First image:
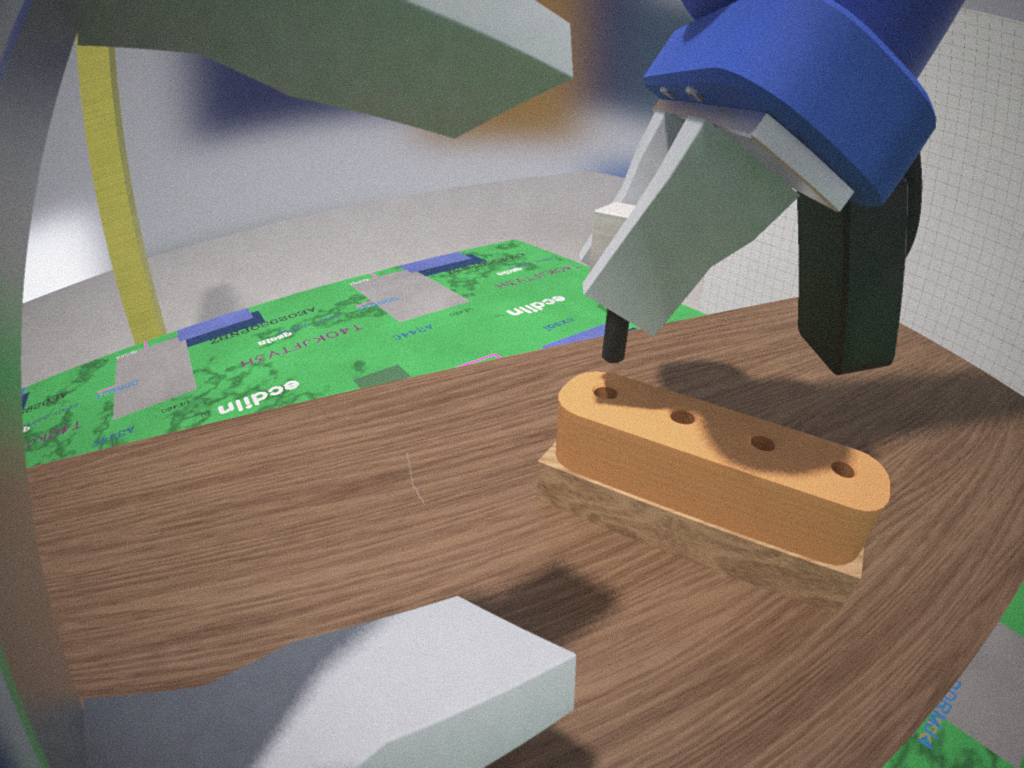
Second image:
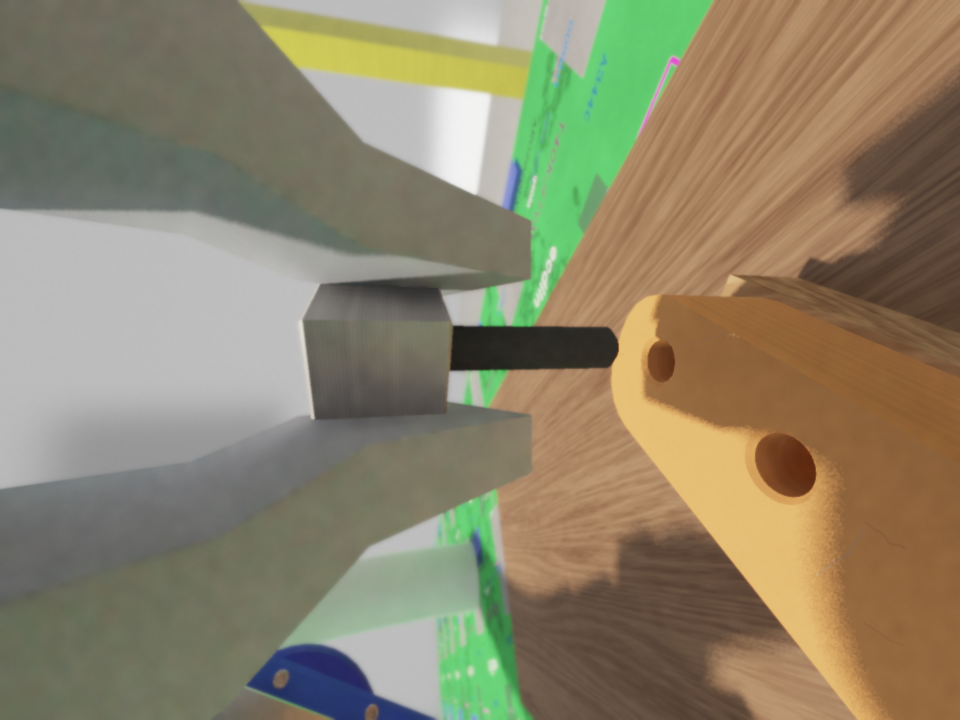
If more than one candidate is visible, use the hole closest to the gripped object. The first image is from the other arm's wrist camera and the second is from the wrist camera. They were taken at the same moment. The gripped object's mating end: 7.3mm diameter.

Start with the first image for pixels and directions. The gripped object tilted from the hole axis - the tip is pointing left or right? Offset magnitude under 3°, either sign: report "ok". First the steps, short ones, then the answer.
Tip at (612, 360)
30 mm back along its center line: (623, 270)
If it were straight, that would be at (620, 270)
The difference has a component of 3.3 px right
At about 3.41 px/mm, that's 3.3 / 3.41 = 1.0 mm
Its back end leans asin(1.0 / 30) = 2° that way, so its tip points left
So: ok

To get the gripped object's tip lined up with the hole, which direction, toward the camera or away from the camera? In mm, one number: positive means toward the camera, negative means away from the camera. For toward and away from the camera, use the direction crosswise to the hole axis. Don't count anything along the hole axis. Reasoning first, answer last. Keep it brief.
The first image: tip at (612, 360), hole at (606, 391)
The second image: tip at (611, 347), hole at (656, 361)
Let g be the gap along the axis, d the offset away from the first image's camera, and s the offset to the right in the first image
s ≈ 1.0 mm
In the first image it looks 10.0 mm out along the axis: 0.85 g + 0.53 d = 10.0
In the second image it looks -2.5 mm across the axis (down is positive): -0.99 d + 0.16 s = -2.5
Solving: g = 10.1 mm, d = 2.7 mm
So: 2.7
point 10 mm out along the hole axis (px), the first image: (609, 364)
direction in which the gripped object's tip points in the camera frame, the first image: [-0.03, 0.85, 0.52]
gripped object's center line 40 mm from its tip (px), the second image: (374, 348)
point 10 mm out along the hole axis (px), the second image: (607, 362)
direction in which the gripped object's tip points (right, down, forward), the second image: [0.97, -0.01, 0.24]
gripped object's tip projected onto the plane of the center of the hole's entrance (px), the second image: (661, 347)
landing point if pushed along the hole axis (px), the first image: (609, 387)
